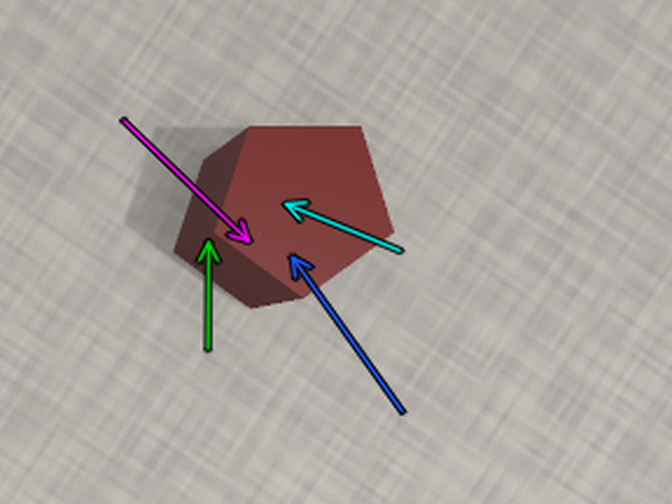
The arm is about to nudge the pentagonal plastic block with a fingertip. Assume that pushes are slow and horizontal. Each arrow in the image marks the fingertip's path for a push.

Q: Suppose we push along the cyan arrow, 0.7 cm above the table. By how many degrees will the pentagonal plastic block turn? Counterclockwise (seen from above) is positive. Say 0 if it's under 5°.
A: 8
